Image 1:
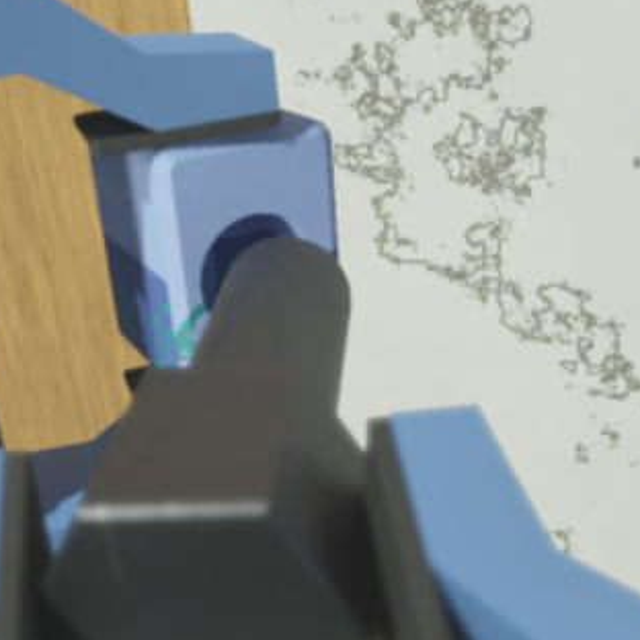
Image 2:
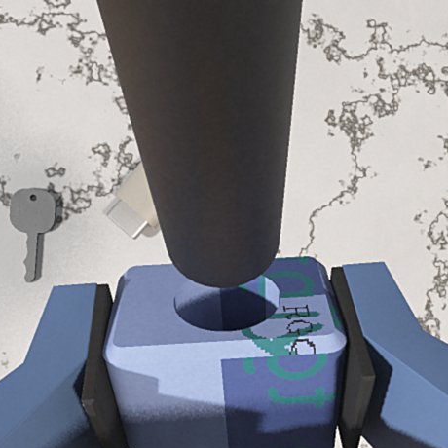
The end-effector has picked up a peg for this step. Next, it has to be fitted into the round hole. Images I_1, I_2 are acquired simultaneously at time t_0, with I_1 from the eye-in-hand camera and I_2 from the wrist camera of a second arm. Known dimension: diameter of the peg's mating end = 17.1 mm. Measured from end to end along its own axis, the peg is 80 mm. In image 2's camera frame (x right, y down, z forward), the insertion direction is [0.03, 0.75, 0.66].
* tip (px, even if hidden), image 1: (288, 295)
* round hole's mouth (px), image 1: (258, 276)
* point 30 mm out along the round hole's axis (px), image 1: (355, 339)
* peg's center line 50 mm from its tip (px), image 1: (241, 465)
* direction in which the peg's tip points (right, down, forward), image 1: [0.11, -0.51, 0.85]
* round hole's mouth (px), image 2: (227, 298)
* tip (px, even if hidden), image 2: (223, 243)
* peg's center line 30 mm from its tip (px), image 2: (209, 89)
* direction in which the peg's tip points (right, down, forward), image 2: [0.00, 0.34, 0.94]
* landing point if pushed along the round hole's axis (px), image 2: (227, 298)
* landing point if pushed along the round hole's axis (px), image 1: (259, 276)

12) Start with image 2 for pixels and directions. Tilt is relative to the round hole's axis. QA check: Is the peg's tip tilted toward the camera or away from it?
The tip is tilted 29.2° away from the camera.

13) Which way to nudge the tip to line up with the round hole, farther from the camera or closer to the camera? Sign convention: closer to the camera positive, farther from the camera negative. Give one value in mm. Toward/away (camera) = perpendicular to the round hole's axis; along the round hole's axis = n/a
0.0

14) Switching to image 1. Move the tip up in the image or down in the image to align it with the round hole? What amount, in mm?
0.0 mm
